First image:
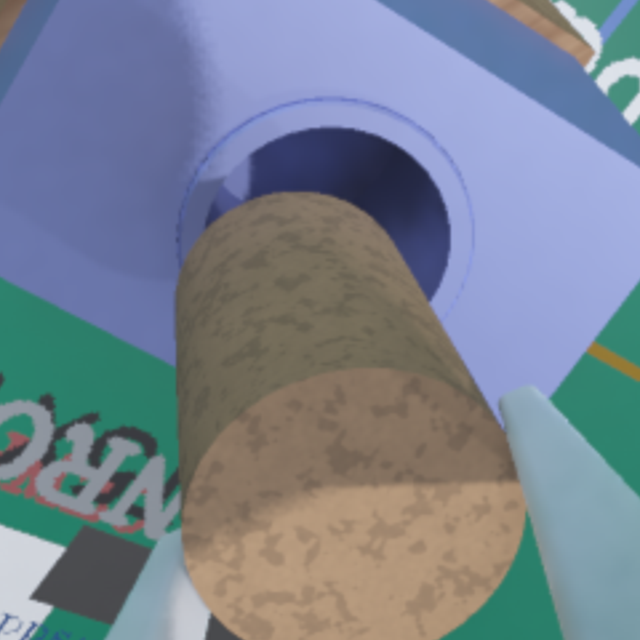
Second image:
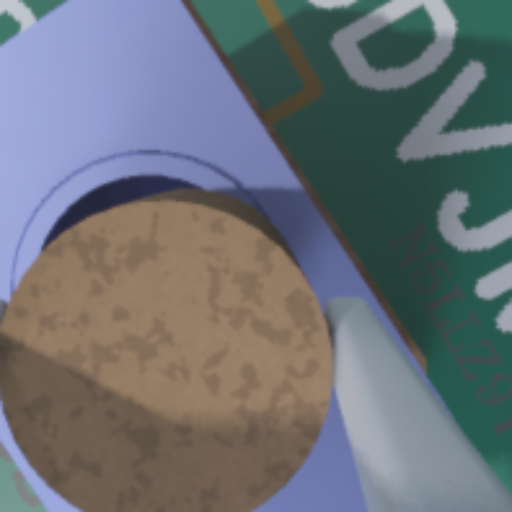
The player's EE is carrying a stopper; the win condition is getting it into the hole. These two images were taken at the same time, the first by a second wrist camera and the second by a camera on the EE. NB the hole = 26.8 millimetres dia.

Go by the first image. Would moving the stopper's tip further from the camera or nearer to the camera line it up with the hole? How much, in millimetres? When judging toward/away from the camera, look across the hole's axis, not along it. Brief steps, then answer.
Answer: Tip at (292, 302), hole at (327, 246)
Gap along the axis ≈ 8.8 mm
Pushed straight in, it lands at (286, 268)
Its miss has a component of 13.3 px further from the camera
Scale that way ≈ 8.55 px/mm
Offset = 13.3 / 8.55 = 1.6 mm
Answer: Nearer, 1.6 mm

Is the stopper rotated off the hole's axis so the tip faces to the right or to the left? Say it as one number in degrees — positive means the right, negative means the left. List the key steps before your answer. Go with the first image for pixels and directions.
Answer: Tip at (292, 302)
30 mm back along its center line: (333, 444)
If it were straight, that would be at (316, 448)
The difference has a component of 17.3 px to the right
At about 11.67 px/mm, that's 17.3 / 11.67 = 1.5 mm
Its rear end leans asin(1.5 / 30) = 3° that way, so its tip points to the left
Answer: -3
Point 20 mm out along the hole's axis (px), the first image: (346, 326)
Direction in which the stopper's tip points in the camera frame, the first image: [-0.15, -0.45, 0.88]
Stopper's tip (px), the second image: (192, 298)
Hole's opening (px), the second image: (149, 290)
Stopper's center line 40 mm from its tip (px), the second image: (165, 362)
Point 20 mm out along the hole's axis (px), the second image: (142, 317)
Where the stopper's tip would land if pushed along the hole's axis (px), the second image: (192, 287)
